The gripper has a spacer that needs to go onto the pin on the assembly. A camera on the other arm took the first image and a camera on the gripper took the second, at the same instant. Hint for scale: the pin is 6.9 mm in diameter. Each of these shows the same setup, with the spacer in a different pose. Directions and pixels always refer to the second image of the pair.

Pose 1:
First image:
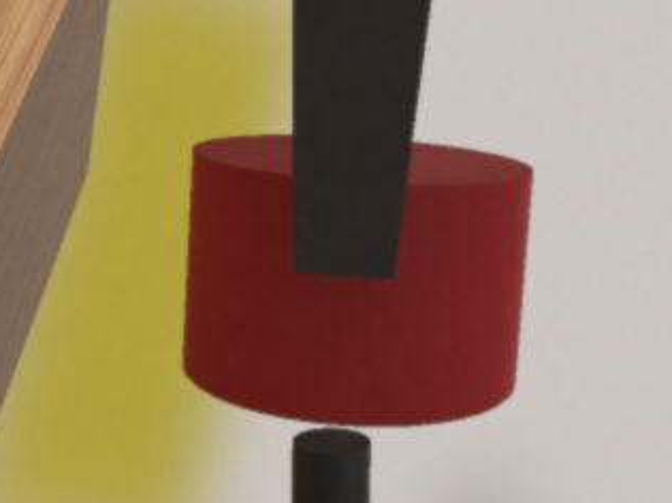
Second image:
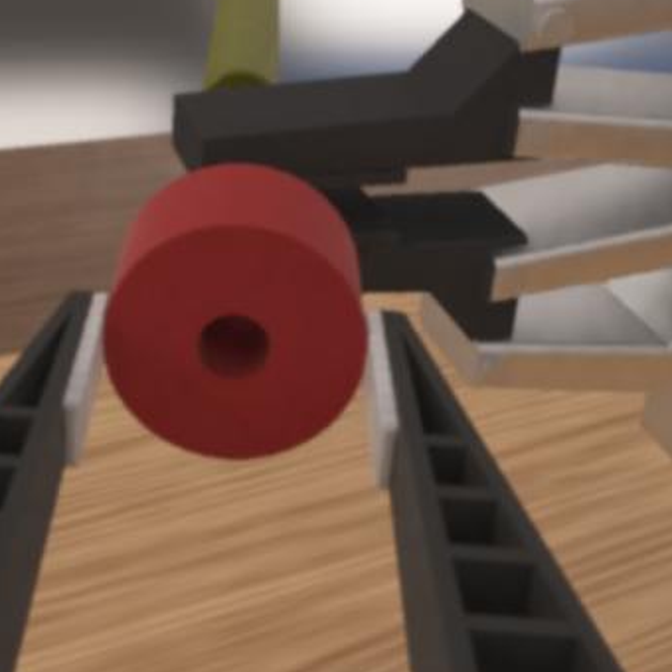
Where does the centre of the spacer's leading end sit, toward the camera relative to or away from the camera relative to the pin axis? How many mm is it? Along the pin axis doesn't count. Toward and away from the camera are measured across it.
Toward, 1.4 mm
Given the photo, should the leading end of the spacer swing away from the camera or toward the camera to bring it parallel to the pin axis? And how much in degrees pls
Toward, 2.4 degrees
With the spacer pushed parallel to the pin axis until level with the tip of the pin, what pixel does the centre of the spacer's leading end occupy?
x=240, y=250
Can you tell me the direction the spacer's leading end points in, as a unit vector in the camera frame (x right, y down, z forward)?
[0.07, -0.42, 0.91]

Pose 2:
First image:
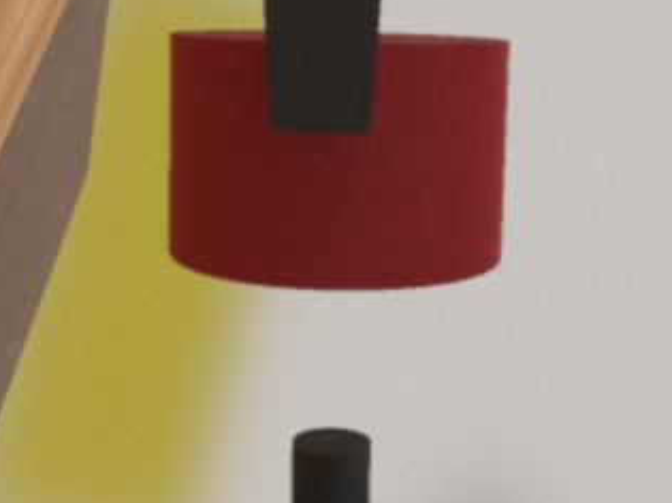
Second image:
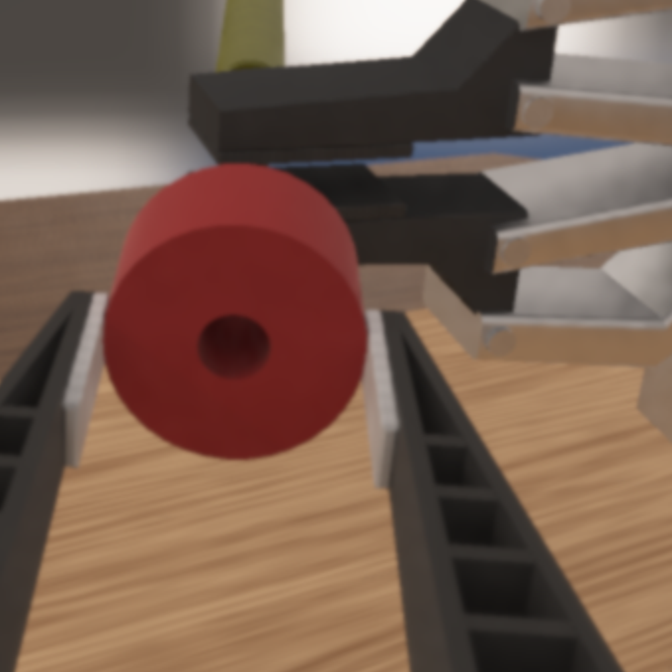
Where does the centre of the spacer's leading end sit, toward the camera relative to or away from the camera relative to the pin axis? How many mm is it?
0.0 mm
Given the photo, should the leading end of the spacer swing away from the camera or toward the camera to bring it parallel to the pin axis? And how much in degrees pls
0.0 degrees
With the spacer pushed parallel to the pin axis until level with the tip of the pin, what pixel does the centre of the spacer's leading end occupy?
x=241, y=221
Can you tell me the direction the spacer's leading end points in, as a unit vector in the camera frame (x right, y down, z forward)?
[0.07, -0.42, 0.91]

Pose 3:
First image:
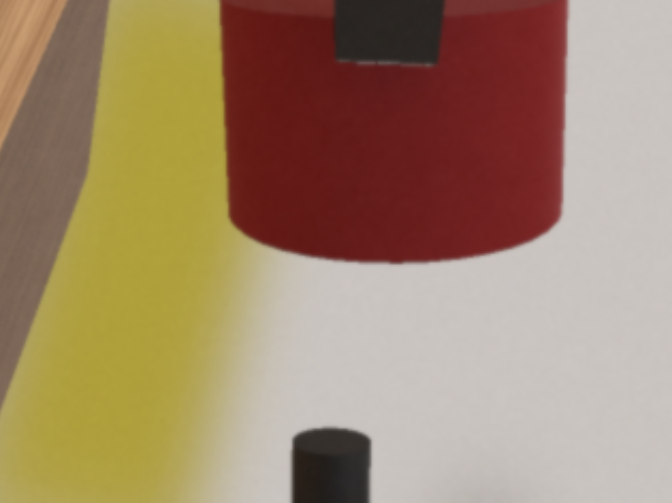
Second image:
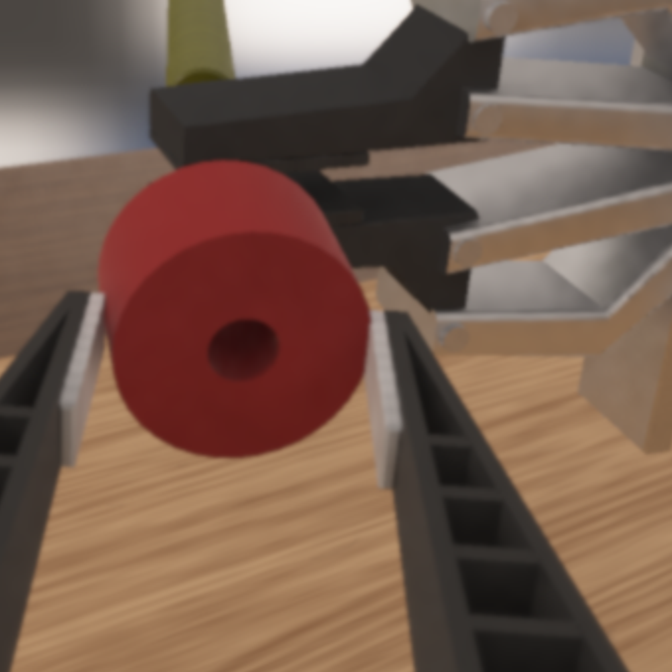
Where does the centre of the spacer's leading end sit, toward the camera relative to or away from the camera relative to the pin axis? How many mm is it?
Toward, 4.9 mm
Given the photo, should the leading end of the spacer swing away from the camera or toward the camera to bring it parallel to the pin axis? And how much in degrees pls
Away, 2.9 degrees
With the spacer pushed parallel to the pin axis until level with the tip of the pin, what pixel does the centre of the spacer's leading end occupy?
x=211, y=202
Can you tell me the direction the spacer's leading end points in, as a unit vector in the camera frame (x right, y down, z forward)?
[-0.13, -0.47, 0.87]

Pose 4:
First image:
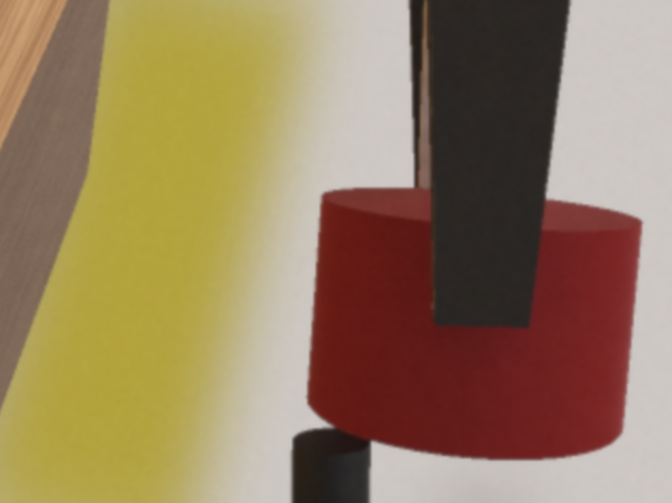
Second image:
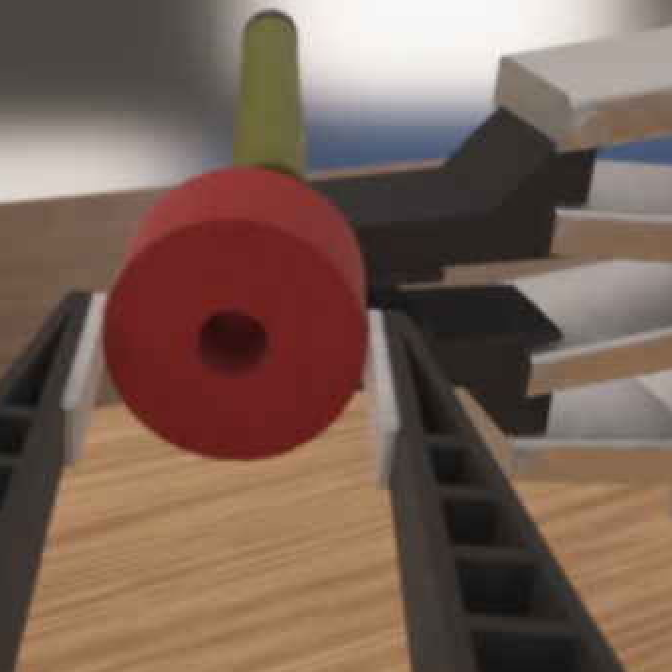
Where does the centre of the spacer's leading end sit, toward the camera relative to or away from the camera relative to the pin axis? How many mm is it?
Toward, 11.8 mm
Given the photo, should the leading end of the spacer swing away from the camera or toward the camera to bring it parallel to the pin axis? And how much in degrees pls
Toward, 3.0 degrees
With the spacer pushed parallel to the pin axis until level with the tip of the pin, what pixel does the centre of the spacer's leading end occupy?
x=244, y=273
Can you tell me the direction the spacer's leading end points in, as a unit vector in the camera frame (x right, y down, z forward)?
[0.12, -0.37, 0.92]

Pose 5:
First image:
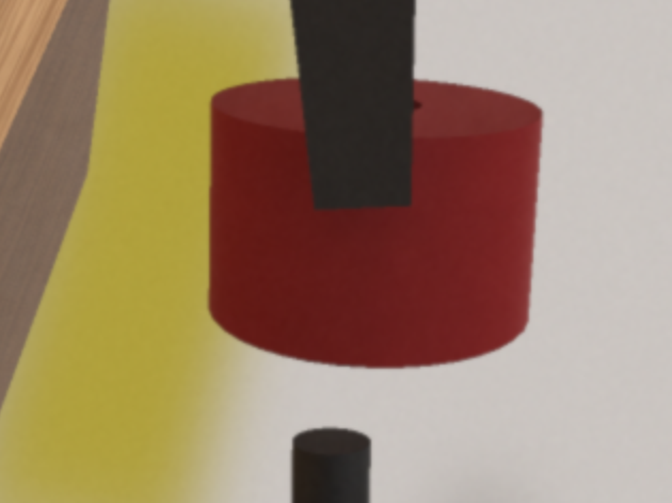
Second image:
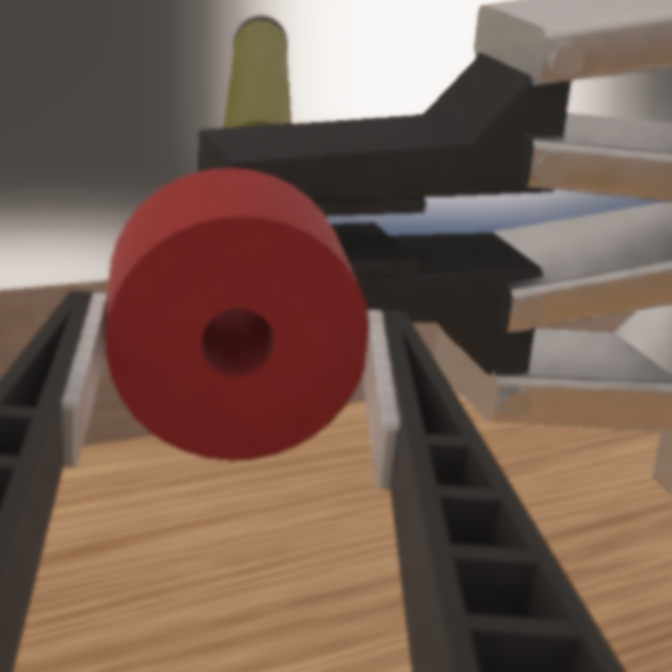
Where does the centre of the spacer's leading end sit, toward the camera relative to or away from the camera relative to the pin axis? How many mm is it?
Toward, 3.0 mm
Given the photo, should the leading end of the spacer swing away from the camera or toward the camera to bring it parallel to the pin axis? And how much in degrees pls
Toward, 0.7 degrees
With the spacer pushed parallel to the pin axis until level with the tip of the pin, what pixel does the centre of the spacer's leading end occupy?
x=228, y=251
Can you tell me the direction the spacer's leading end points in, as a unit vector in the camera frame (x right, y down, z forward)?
[-0.03, -0.34, 0.94]

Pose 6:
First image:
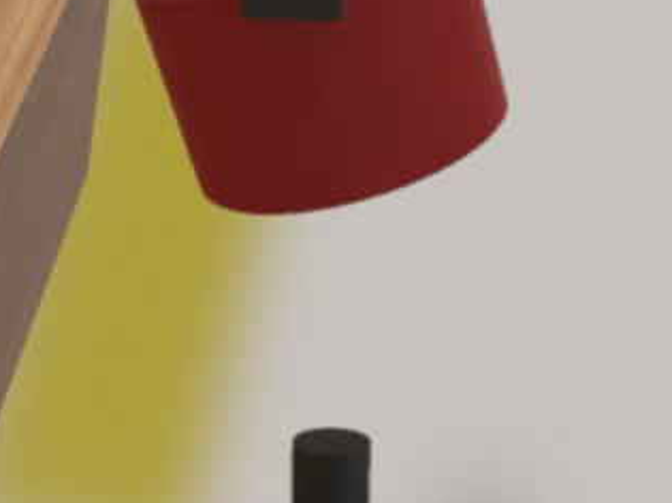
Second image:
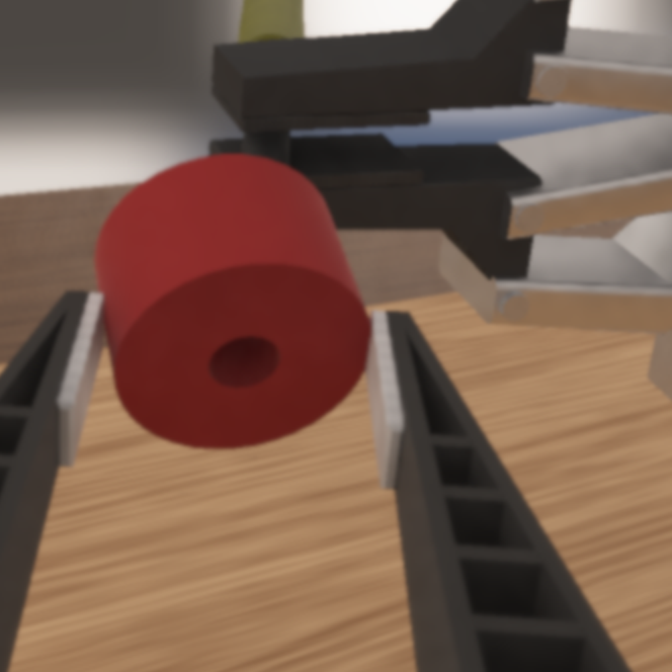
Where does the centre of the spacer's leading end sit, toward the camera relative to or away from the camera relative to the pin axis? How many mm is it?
Toward, 1.1 mm
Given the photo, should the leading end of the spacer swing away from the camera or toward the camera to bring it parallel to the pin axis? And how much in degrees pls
Away, 16.7 degrees
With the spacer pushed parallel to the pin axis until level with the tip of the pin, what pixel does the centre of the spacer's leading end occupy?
x=223, y=173
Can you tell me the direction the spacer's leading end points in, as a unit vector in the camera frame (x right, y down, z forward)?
[-0.15, -0.66, 0.73]
